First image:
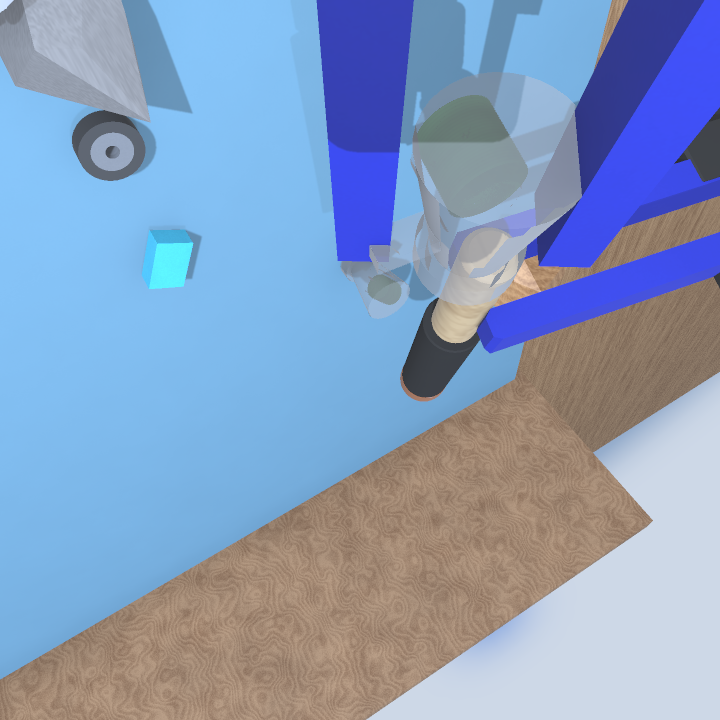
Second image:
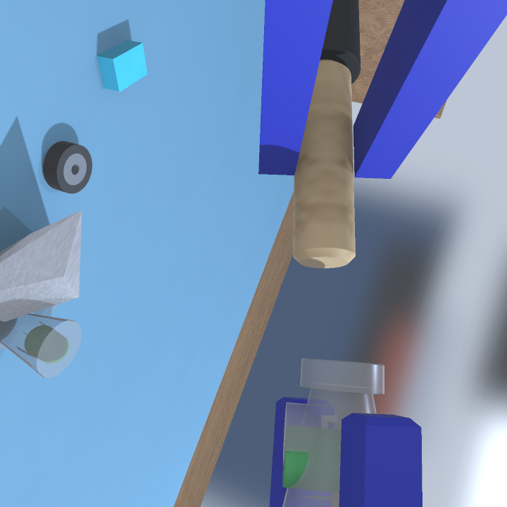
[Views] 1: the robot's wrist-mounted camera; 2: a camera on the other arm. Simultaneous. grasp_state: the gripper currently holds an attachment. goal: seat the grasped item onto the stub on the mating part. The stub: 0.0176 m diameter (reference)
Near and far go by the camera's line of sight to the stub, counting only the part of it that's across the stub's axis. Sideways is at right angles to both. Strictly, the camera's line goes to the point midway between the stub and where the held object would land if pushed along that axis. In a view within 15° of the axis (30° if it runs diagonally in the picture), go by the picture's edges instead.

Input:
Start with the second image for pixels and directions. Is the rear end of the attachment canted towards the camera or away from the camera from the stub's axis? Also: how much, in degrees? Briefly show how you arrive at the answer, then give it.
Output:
If it were straight, the attachment would be seen about 89° from end-on
It's seen about 89° from end-on
Its rear end leans 89 - 89 = 0°
Answer: 0 deg
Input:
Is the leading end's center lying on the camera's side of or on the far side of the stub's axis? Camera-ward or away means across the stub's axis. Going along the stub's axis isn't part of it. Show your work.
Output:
The second image: leading end at [342, 361], stub at [323, 262]
The first image: leading end at [465, 257], stub at [492, 252]
Let g be the gap along the axis, d the offset away from the second image's camera, and s the offset to the right in the second image
s ≈ 5.1 mm
In the second image it looks 30.3 mm out along the axis: 0.97 g + 0.24 d = 30.3
In the first image it looks -3.8 mm out along the axis: 0.47 g - 0.76 d - 0.45 s = -3.8
Solving: g = 26.7 mm, d = 18.5 mm
Answer: Far side
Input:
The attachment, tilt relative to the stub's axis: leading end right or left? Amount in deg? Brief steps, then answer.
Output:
Leading end at [342, 361]
30 mm back along its center line: [339, 467]
If it were straight, that would be at [343, 468]
The difference has a component of 4.7 px left
At about 3.54 px/mm, that's 4.7 / 3.54 = 1.3 mm
Its rear end leans asin(1.3 / 30) = 2° that way, so its leading end points right
Answer: Right, 2 deg
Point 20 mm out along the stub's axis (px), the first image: [510, 218]
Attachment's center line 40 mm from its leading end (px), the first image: [501, 153]
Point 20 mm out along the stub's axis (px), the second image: [324, 334]
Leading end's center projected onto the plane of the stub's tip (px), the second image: [341, 276]
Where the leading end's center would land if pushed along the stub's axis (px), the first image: [446, 297]
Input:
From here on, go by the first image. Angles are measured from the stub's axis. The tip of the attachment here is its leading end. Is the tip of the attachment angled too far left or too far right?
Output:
Too far right
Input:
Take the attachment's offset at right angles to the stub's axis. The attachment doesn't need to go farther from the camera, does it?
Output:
Yes, it does.
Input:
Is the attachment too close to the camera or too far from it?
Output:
Too close
